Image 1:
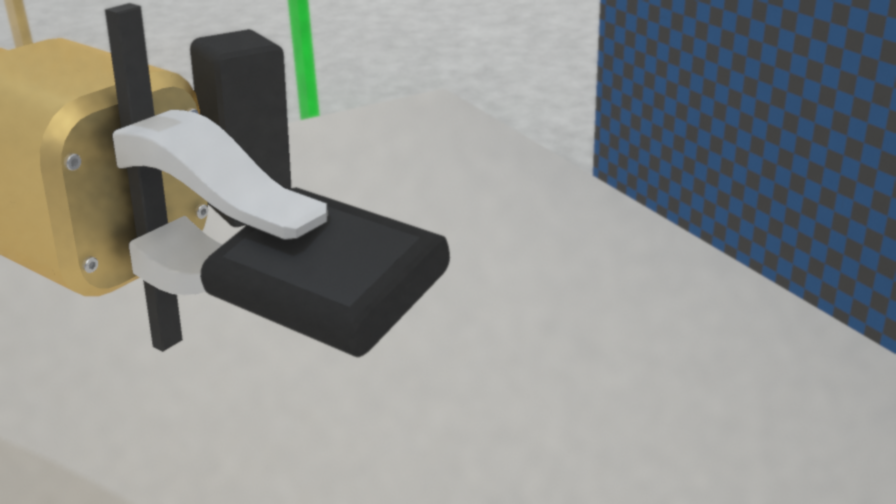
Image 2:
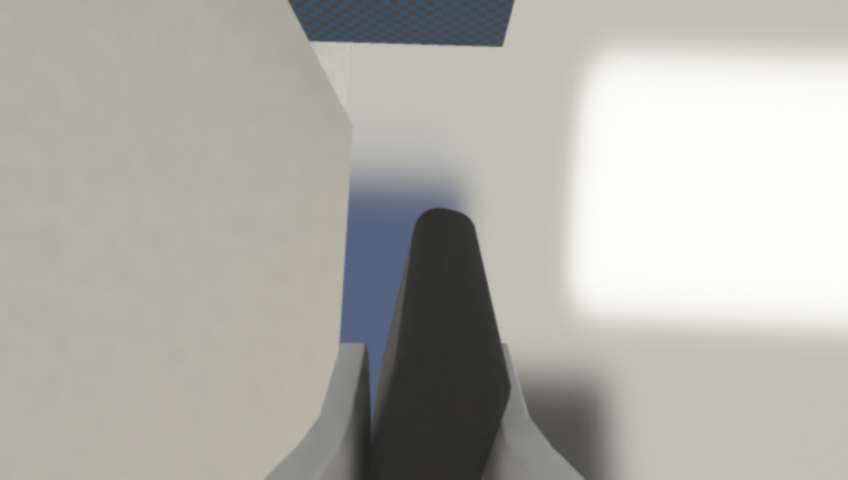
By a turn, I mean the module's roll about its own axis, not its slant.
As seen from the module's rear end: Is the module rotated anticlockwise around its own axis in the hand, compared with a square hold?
no
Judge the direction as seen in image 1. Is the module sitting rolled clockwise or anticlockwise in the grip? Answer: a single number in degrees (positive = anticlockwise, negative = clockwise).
13
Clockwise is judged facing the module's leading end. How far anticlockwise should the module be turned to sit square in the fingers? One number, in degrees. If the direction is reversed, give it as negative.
-13
